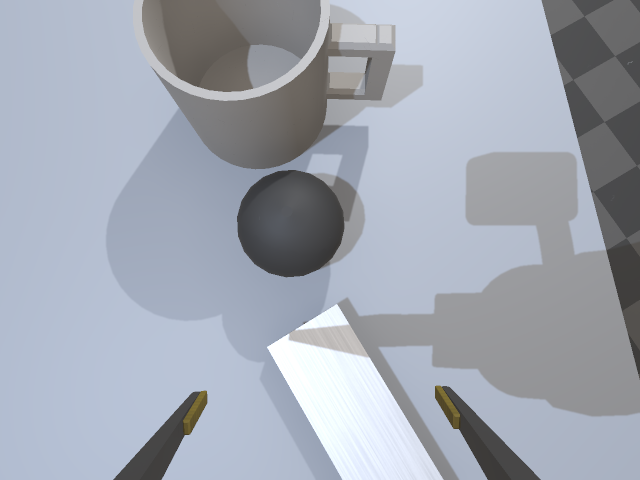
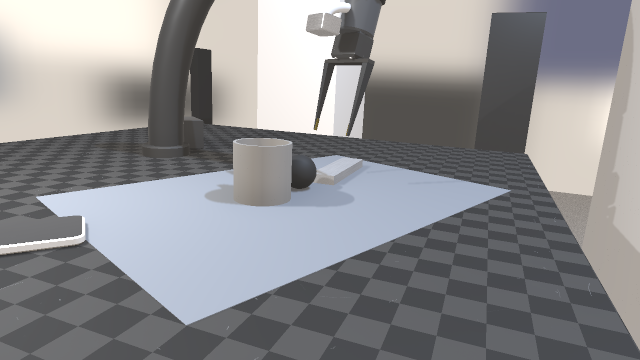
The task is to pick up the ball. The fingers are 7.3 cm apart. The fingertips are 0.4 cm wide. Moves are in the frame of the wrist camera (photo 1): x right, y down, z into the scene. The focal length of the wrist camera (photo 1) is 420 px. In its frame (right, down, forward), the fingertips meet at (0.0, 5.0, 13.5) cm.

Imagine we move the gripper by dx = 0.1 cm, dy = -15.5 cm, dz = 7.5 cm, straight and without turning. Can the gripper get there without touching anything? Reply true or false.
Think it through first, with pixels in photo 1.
Path of the gripper's tip: (321, 393) to (321, 30)
Height above the table: 7.7 cm to 2.9 cm
After 10.8 cm, a finger hits the mug at (236, 129).
Answer: false

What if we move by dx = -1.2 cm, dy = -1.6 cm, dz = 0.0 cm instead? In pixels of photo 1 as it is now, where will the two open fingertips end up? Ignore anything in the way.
(170, 347) and (396, 342)

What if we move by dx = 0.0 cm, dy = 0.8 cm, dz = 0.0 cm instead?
(207, 421) and (434, 416)

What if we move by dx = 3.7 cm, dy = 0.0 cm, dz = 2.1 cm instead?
(322, 375) and (518, 371)

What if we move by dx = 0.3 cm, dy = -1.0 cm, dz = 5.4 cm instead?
(246, 329) and (409, 326)

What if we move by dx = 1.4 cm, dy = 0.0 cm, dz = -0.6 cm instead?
(247, 403) and (484, 398)

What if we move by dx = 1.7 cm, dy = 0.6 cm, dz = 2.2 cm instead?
(268, 389) and (463, 385)

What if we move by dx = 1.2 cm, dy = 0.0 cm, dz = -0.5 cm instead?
(243, 402) and (479, 397)
